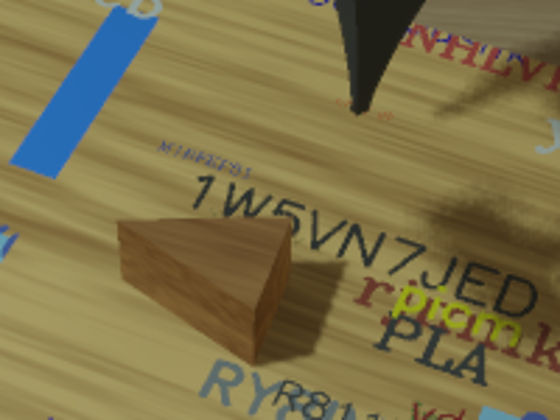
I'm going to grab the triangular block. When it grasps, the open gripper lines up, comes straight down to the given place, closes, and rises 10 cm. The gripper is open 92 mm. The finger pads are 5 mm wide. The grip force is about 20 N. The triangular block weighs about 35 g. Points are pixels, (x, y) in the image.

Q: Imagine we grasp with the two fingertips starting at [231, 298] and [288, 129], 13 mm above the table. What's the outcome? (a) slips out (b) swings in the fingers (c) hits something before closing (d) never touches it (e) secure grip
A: c
